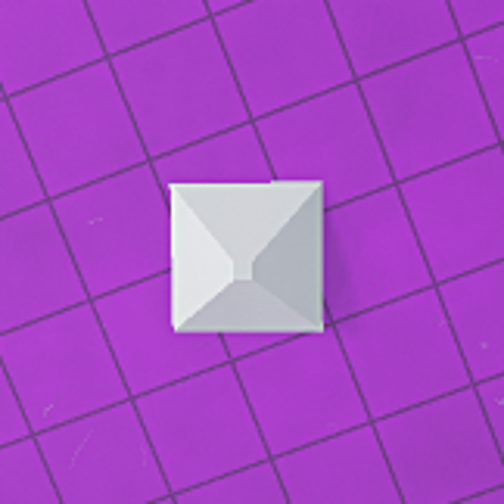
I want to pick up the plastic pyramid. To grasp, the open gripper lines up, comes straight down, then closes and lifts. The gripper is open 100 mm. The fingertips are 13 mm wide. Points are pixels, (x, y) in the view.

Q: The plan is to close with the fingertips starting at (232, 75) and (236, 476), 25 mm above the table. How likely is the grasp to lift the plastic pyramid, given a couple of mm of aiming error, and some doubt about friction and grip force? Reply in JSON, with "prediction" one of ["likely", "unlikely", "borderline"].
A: {"prediction": "unlikely"}
